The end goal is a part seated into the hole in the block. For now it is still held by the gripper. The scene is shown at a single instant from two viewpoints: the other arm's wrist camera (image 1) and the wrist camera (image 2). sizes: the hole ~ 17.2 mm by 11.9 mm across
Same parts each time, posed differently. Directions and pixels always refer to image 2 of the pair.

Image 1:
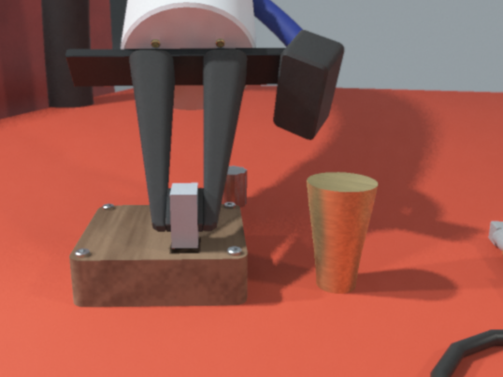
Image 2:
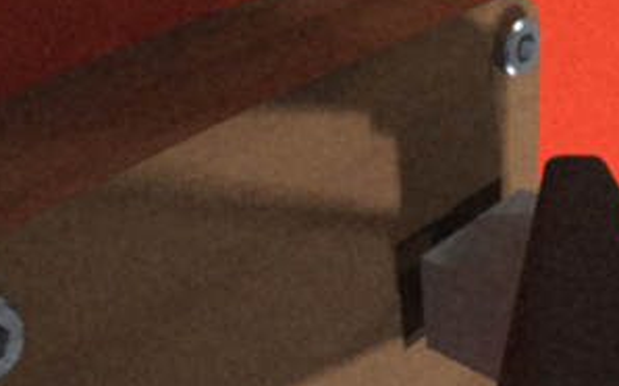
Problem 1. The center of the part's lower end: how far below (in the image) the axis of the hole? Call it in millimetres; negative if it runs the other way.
0.0
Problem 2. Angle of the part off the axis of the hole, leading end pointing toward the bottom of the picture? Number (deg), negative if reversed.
0.0
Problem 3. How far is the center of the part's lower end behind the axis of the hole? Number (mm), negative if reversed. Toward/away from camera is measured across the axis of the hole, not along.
0.0
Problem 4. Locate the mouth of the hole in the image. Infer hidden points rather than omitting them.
[457, 258]
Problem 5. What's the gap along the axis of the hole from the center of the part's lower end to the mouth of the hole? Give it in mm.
2.1 mm

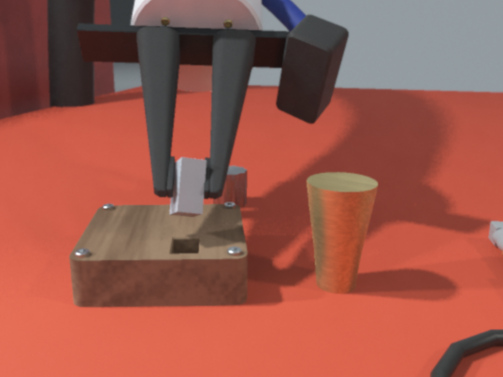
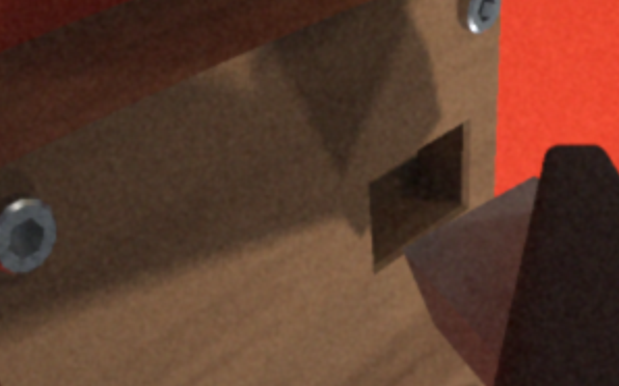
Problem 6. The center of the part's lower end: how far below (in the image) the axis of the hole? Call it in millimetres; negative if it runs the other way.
3.2
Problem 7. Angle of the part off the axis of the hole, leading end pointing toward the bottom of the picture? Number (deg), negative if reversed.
-12.6
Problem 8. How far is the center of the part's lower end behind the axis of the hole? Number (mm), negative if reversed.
-3.7
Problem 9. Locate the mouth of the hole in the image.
[423, 194]
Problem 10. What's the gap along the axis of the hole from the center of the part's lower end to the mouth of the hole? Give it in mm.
12.5 mm

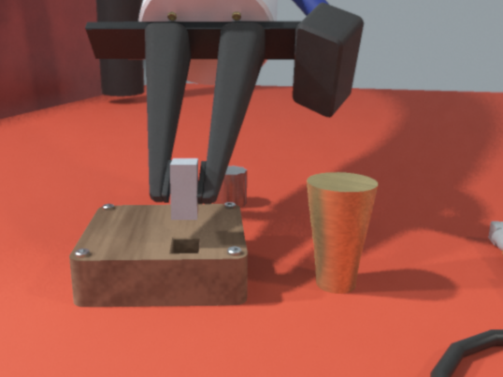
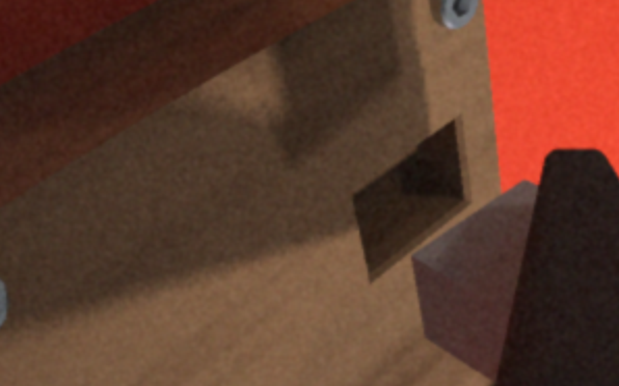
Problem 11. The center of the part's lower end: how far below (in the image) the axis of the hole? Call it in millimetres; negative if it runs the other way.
3.4
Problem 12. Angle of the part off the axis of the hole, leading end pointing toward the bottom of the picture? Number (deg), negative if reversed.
-3.5
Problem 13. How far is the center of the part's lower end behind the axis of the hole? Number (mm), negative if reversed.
-2.9
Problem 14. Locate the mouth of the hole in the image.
[415, 197]
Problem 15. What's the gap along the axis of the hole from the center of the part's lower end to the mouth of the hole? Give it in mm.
12.6 mm

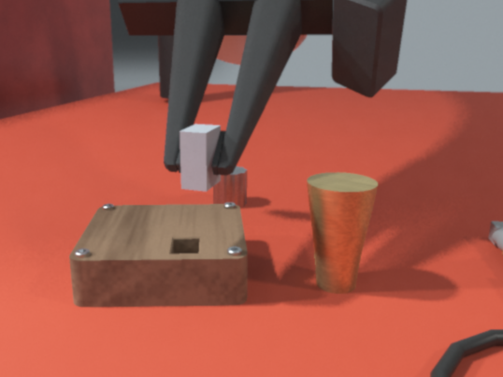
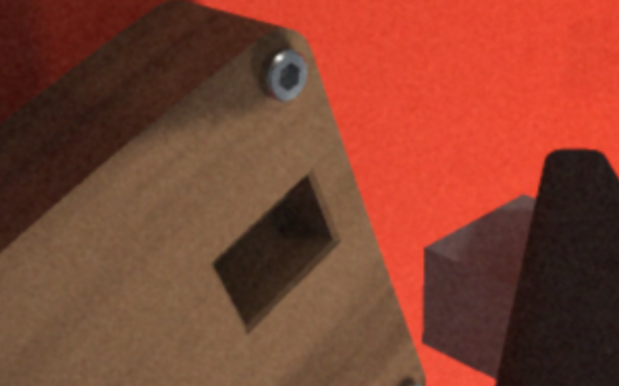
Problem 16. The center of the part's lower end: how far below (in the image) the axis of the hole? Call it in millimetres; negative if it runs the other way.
-7.9
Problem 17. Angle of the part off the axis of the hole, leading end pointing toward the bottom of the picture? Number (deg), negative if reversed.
0.0
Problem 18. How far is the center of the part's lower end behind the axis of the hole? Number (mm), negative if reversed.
-4.0
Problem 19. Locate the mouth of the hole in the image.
[279, 252]
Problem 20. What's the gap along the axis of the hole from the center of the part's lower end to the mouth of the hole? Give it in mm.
29.1 mm

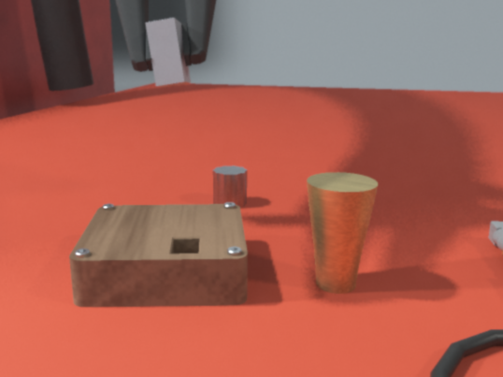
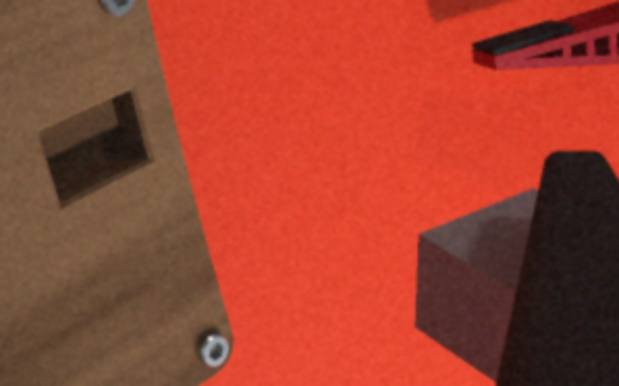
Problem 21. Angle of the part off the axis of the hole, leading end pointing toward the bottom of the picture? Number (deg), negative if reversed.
-11.5
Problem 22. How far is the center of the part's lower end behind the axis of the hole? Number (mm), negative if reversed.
5.2
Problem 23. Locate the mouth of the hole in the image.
[97, 146]
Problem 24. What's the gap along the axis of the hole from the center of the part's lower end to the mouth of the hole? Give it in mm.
70.7 mm

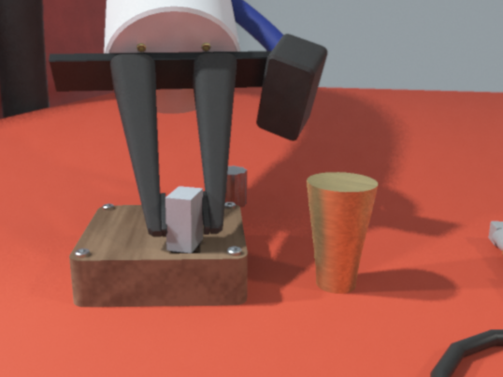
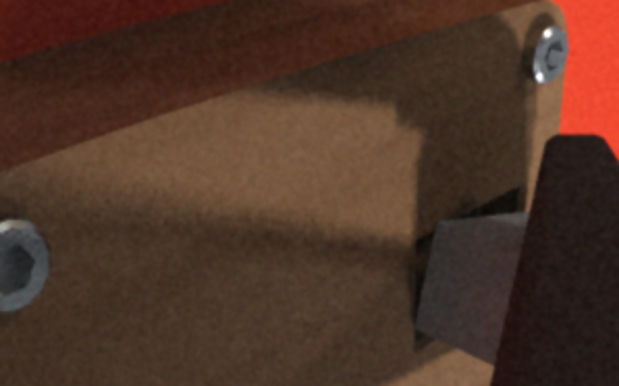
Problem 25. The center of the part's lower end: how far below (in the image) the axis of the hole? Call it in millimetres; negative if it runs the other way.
0.2
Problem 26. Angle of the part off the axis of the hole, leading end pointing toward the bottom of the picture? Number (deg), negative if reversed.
0.5
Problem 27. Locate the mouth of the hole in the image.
[472, 264]
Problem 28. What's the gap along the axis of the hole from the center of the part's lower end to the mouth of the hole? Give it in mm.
0.2 mm
